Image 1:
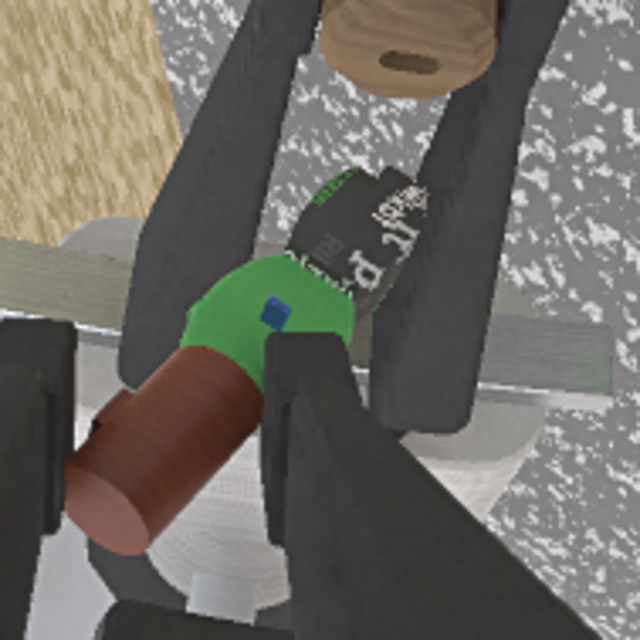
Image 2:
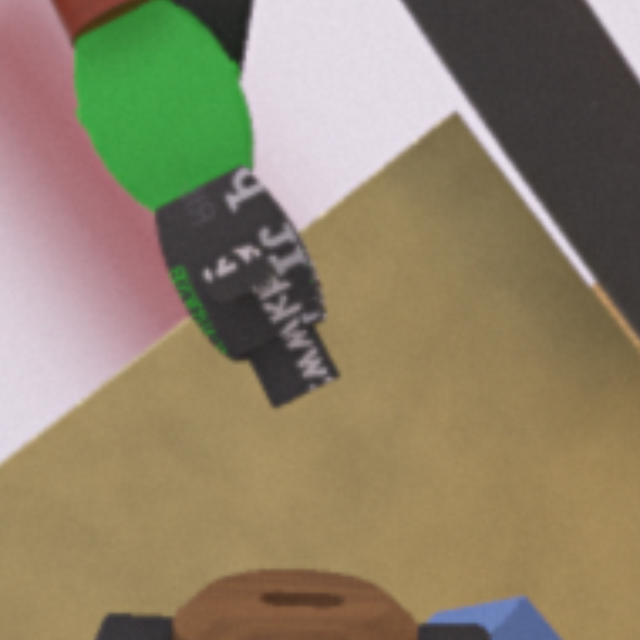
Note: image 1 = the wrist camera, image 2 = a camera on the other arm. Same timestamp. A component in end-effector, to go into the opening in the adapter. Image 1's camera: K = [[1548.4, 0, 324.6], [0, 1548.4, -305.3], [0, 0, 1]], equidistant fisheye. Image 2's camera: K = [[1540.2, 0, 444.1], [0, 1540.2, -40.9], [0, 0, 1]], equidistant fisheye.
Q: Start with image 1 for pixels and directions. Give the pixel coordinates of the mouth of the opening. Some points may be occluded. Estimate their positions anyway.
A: (410,63)
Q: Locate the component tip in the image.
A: (405,184)
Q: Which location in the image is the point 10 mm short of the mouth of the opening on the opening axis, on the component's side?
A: (405,133)
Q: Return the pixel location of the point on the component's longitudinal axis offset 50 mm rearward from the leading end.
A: (131,478)
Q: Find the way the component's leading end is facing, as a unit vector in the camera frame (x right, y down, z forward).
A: [0.51, -0.29, 0.81]
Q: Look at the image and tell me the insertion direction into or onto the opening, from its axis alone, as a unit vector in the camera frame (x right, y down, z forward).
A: [0.08, -0.64, 0.76]
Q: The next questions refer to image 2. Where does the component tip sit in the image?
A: (307,393)
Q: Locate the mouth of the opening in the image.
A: (302,599)
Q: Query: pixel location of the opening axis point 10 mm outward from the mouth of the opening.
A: (304,488)
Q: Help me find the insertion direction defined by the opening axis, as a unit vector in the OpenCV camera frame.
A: [-0.04, 1.00, -0.08]
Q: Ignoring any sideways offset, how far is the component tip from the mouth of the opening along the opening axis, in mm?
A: 17.9 mm
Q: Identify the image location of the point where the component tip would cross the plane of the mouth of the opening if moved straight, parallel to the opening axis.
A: (302,592)
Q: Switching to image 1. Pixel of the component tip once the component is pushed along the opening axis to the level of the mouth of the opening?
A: (413,53)
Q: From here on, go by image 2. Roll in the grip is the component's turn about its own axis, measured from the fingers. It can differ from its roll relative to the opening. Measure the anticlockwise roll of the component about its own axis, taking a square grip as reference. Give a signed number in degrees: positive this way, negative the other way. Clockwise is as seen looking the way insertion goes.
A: -12
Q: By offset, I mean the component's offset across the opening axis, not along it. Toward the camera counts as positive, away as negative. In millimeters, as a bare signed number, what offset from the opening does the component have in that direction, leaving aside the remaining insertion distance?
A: -1.9
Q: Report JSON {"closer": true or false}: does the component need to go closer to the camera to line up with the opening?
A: {"closer": true}
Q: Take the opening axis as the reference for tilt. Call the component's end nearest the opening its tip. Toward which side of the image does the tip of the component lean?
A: Right
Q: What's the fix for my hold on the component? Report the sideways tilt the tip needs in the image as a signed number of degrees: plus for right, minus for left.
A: -29°
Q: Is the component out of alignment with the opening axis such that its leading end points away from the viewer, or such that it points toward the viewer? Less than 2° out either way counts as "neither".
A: toward
